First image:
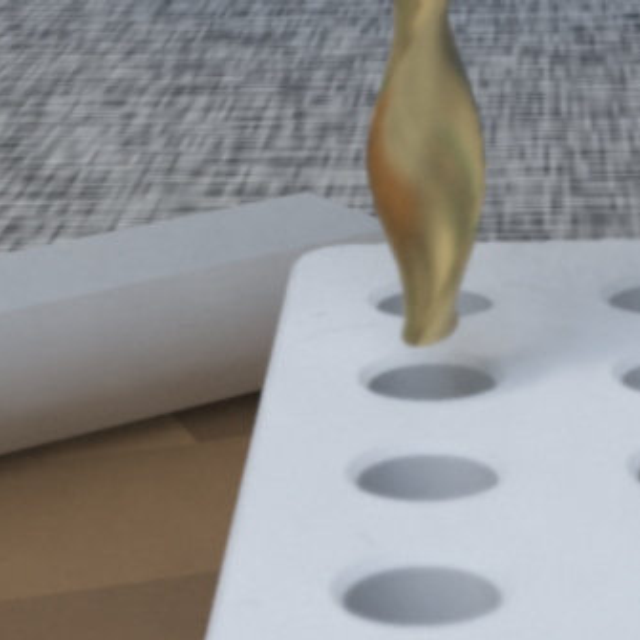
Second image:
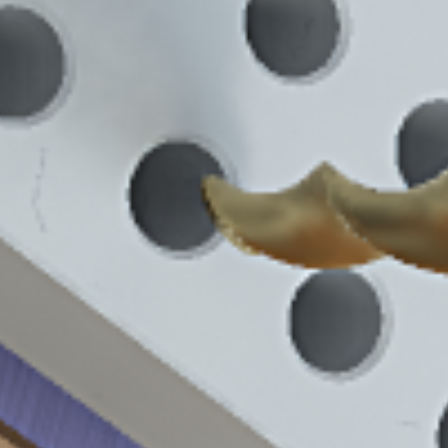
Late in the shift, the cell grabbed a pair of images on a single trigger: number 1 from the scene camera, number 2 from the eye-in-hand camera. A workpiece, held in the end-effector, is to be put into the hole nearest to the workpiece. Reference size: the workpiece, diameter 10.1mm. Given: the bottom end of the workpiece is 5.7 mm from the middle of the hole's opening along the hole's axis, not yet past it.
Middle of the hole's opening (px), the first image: [431, 375]
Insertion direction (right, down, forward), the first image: [0.03, 0.93, 0.37]
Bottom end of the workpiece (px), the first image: [430, 327]
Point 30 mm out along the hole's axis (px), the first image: [424, 39]
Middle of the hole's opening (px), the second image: [183, 195]
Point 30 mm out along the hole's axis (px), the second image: [318, 189]

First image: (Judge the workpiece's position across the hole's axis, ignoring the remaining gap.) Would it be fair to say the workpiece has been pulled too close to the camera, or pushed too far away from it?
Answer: pulled

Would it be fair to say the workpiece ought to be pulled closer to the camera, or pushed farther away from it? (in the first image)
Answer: pushed
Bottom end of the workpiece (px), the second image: [233, 215]
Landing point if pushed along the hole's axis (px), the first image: [431, 389]
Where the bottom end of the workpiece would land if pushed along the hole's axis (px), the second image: [210, 216]
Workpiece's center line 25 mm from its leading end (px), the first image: [422, 41]

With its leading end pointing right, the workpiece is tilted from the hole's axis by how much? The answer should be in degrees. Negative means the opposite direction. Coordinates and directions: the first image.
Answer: 0
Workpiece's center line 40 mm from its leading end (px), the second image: [438, 215]

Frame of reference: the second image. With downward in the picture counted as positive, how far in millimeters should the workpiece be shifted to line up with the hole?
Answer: -2.2 mm

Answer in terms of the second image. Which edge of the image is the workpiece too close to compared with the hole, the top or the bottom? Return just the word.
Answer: bottom
